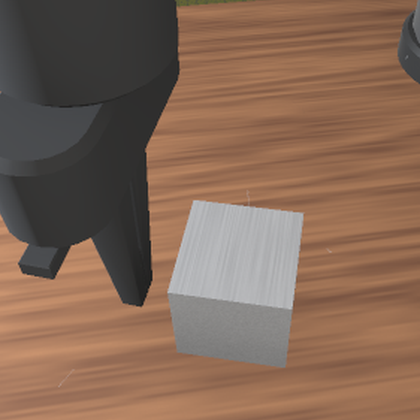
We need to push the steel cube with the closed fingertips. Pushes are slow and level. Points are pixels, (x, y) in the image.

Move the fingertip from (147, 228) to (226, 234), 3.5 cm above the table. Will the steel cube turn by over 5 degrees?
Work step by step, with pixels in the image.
In the image, it goes mostly right.
The center of mass is at (239, 283). Projected to the push's height, it's at (239, 267).
The push's line passes above the center of mass.
Pushing right, above the center of mass, turns it clockwise.
Answer: Yes
